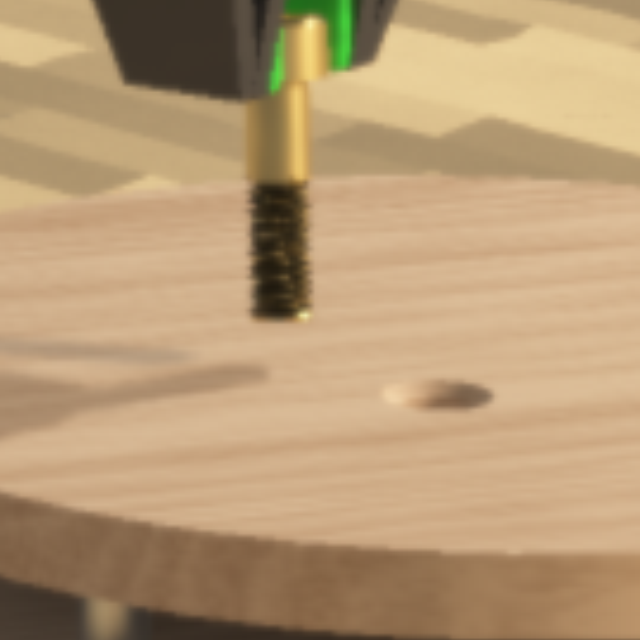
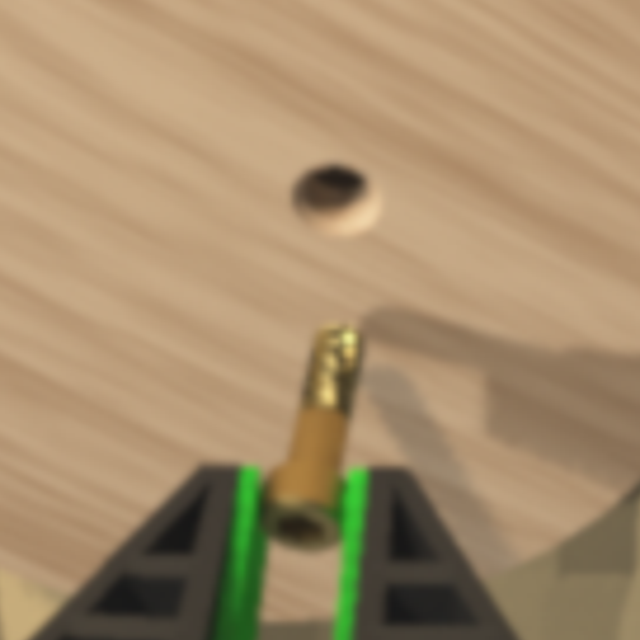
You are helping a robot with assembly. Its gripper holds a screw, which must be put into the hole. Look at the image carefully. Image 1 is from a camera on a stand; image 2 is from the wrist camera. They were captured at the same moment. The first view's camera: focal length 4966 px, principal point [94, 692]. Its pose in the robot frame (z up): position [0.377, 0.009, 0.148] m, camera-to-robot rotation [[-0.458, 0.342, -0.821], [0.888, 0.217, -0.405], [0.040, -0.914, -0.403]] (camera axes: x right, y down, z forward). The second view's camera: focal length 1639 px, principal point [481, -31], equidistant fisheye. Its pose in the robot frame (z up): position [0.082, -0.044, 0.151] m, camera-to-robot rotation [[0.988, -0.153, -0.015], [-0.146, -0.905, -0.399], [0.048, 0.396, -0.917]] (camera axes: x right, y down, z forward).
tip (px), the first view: [281, 319]
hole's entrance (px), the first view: [438, 395]
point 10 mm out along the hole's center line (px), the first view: [442, 260]
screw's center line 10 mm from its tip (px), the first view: [278, 183]
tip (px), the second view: [340, 340]
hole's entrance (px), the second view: [336, 199]
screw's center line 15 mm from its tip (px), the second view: [314, 464]
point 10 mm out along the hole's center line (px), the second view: [327, 268]
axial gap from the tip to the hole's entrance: 3.5 mm
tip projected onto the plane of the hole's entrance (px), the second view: [342, 316]
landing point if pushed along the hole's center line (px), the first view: [280, 364]

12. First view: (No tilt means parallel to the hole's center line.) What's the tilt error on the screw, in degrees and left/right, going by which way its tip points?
3° right

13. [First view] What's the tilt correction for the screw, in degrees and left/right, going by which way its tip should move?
3° left

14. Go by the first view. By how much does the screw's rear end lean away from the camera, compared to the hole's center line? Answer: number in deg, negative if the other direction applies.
8

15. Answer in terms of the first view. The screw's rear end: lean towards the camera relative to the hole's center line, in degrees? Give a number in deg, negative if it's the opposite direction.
-8

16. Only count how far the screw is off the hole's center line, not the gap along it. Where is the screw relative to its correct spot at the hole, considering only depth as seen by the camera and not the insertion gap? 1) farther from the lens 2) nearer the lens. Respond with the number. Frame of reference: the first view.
1

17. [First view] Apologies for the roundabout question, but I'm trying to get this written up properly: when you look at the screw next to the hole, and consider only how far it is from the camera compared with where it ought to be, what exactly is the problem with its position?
It's too far from the camera

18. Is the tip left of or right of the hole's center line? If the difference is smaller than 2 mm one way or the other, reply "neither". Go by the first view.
left
